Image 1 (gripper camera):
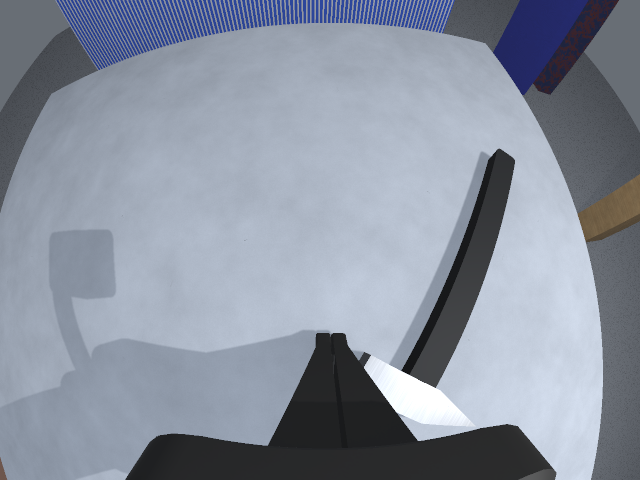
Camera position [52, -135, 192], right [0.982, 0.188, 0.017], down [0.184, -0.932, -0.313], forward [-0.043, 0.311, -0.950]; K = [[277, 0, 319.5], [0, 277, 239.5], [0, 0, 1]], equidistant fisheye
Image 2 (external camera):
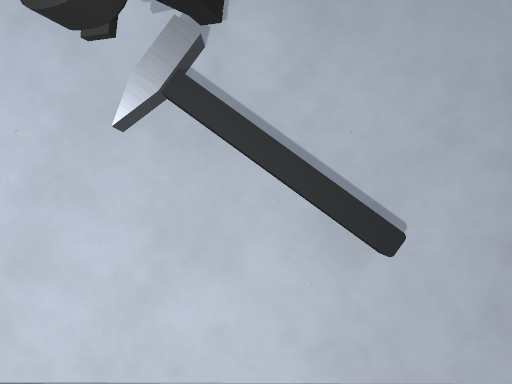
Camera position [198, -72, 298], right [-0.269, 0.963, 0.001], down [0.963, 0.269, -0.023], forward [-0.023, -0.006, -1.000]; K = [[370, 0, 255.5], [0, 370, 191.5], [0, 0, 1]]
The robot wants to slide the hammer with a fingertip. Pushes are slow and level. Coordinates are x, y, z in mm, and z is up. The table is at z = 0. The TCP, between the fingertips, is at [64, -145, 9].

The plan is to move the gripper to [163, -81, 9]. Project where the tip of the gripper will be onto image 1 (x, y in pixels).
[474, 277]

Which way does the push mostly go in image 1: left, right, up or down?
right

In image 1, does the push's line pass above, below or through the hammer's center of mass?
Above it

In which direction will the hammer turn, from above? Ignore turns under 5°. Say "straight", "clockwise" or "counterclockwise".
clockwise
